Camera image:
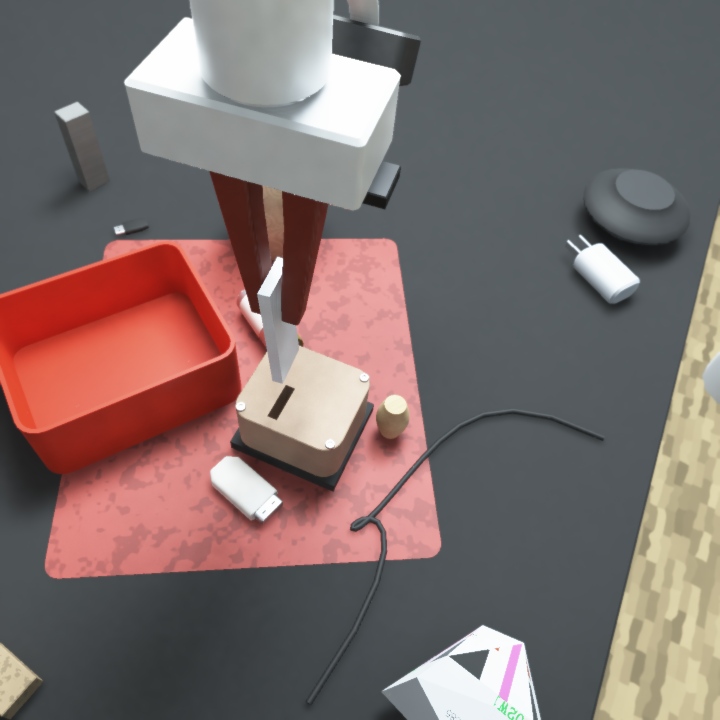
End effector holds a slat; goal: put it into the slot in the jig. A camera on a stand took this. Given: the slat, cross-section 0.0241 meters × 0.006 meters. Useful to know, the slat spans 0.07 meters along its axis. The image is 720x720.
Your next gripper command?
Swing the slat's rear end 3° right, pivoting on its tip. Roll it 5° clockwise, as seen from its rear end. Shift the slat 4 mm left and 3 mm away from the camera. Then guide it straight in.
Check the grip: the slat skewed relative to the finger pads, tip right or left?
Right
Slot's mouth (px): (281, 402)
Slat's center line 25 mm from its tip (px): (282, 337)
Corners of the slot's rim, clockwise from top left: (285, 384), (295, 388), (276, 420), (267, 416)
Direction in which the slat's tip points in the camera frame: [-0.01, 0.59, 0.81]
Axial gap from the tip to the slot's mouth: 44 mm
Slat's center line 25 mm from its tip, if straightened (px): (284, 337)
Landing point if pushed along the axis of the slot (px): (287, 406)
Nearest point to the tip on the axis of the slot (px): (279, 360)
